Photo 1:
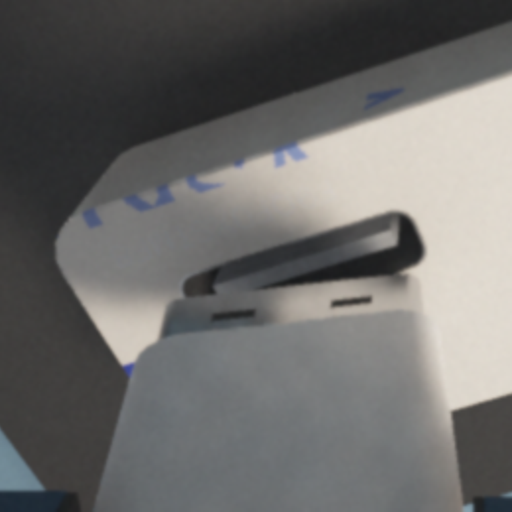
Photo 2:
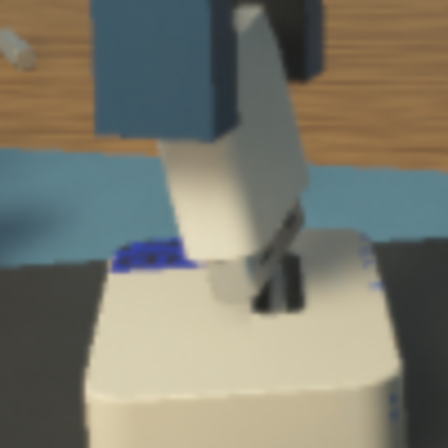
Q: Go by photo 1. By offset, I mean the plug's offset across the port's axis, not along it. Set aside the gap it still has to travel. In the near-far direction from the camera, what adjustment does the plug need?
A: Move it nearer the camera.

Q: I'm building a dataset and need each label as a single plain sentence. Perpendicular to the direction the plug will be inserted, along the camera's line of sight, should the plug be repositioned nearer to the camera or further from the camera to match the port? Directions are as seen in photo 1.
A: It should be repositioned nearer to the camera.

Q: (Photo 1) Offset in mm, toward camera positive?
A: -2.2 mm

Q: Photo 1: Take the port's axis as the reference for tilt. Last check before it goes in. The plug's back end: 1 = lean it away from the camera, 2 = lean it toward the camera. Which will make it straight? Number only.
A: 2

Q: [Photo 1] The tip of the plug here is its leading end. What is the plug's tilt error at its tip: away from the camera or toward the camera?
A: The tip is off by 5° toward the camera.

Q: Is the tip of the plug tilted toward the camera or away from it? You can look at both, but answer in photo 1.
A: toward

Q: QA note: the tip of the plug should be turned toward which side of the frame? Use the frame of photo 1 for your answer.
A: Right

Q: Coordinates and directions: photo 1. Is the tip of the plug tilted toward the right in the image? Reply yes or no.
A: no

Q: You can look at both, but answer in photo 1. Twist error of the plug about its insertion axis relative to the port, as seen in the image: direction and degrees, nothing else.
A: clockwise 20°

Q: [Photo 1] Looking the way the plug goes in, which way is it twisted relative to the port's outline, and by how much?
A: Clockwise, 20°
